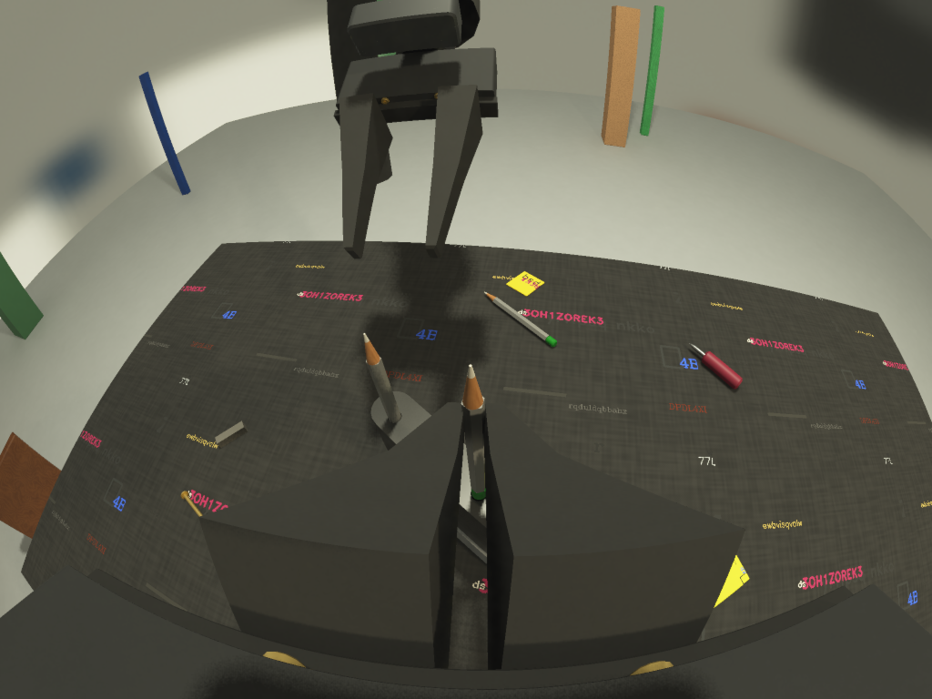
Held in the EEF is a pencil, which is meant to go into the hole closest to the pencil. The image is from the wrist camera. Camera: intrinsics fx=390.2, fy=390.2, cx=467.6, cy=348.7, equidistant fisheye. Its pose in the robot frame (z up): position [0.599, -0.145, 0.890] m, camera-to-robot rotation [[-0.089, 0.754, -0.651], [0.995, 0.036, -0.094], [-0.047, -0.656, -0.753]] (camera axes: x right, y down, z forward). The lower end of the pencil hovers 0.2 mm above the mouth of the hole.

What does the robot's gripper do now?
It's lined up and straight, so push it straight in.
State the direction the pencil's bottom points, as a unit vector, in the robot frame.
[0.00, 0.00, -1.00]
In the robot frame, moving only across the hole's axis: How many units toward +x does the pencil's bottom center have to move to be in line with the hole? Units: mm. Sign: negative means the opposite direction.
0.0
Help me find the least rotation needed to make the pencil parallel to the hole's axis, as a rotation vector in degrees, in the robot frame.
[0, 0, 0]
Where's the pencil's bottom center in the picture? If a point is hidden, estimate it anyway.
(479, 493)
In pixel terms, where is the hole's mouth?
(478, 493)
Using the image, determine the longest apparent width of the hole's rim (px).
17
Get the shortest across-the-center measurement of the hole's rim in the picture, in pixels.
15
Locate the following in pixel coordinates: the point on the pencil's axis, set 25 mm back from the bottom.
(477, 472)
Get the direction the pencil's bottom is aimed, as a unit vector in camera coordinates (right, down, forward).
[0.05, 0.65, 0.76]
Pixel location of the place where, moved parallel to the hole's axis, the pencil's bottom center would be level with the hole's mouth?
(479, 493)
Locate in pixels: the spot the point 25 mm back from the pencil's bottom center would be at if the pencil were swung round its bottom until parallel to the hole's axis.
(477, 472)
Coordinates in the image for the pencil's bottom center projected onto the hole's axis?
(478, 493)
